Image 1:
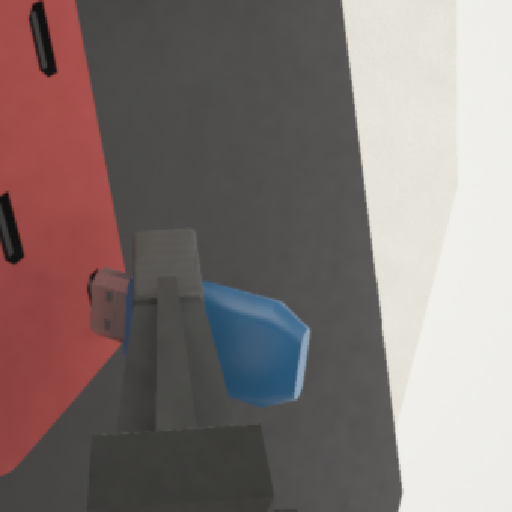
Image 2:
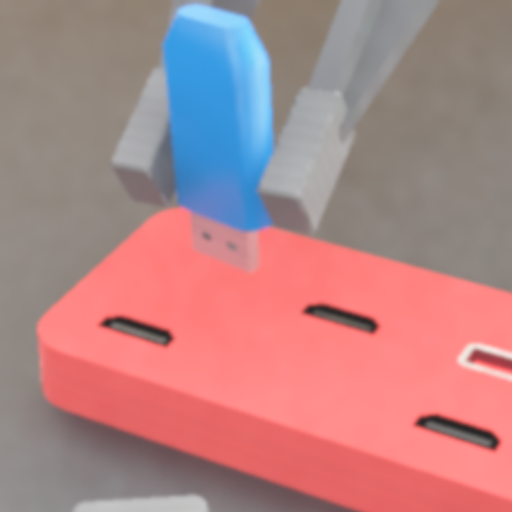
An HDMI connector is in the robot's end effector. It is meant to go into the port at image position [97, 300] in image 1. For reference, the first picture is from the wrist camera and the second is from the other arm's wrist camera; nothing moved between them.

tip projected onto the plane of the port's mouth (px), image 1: (52, 292)
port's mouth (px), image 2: (138, 329)

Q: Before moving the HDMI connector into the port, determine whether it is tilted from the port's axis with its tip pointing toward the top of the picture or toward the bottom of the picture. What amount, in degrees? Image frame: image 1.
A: up, 4°

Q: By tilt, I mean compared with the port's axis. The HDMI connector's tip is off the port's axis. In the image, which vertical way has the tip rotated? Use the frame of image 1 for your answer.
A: Up

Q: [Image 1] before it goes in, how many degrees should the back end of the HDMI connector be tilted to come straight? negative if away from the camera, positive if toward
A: +4°

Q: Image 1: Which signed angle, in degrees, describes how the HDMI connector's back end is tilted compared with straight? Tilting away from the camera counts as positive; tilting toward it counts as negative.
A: +4°

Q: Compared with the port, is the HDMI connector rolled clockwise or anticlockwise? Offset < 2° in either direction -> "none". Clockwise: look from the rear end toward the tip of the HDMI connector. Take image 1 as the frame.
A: clockwise

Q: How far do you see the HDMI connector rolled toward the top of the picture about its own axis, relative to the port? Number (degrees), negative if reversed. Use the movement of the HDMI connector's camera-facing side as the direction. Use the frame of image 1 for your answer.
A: 15
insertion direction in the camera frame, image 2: [0.00, 0.73, 0.68]
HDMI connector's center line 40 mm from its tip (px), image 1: (280, 357)
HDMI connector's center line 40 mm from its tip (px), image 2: (214, 40)
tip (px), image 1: (96, 301)
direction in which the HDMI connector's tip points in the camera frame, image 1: [-0.89, -0.19, 0.42]
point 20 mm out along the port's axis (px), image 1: (171, 316)
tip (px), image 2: (229, 257)
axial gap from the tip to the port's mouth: 11.3 mm
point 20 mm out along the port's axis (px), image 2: (135, 233)

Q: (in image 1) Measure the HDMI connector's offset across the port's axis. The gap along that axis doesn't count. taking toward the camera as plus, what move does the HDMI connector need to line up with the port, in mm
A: -17.6 mm

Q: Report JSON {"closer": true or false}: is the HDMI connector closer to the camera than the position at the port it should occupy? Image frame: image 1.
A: {"closer": true}
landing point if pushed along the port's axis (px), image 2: (228, 309)
